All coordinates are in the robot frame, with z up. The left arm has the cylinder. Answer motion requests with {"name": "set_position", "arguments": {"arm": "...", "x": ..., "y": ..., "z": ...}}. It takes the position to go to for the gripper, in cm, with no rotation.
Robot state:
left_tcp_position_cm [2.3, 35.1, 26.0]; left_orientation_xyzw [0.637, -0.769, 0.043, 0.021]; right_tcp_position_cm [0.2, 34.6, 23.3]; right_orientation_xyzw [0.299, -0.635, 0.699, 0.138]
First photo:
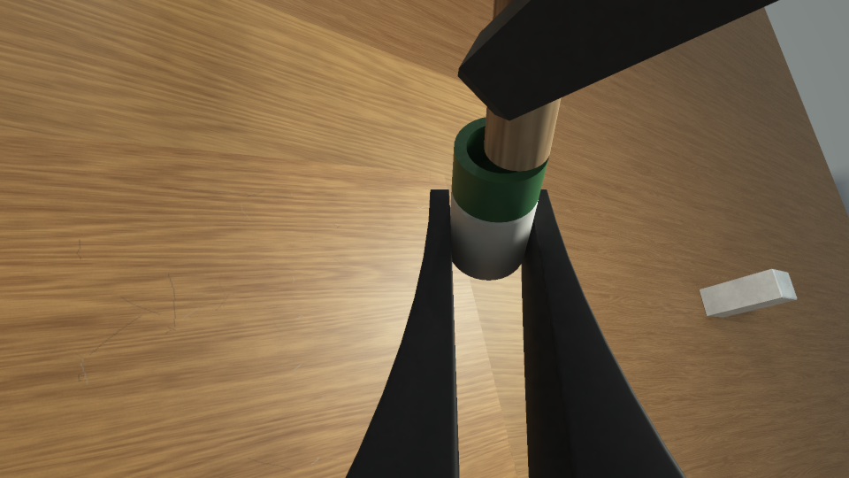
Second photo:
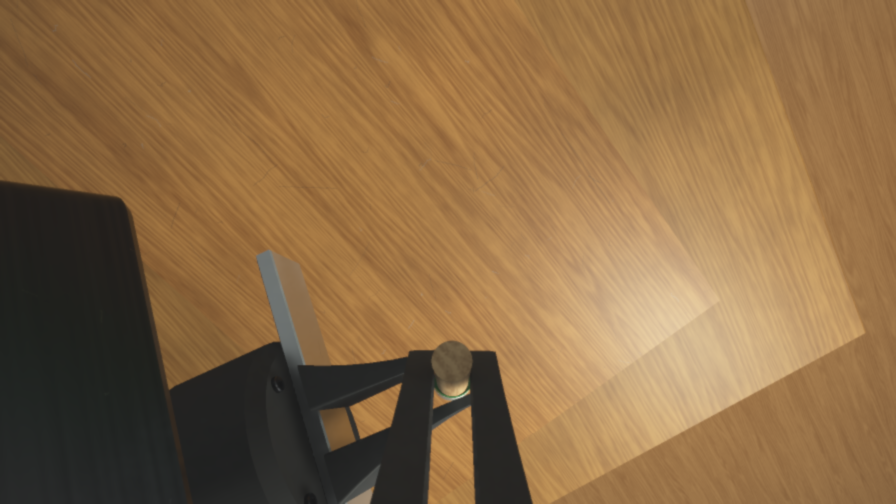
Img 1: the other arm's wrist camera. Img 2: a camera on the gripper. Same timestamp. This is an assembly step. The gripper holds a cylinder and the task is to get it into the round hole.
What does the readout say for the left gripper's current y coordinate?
35.1
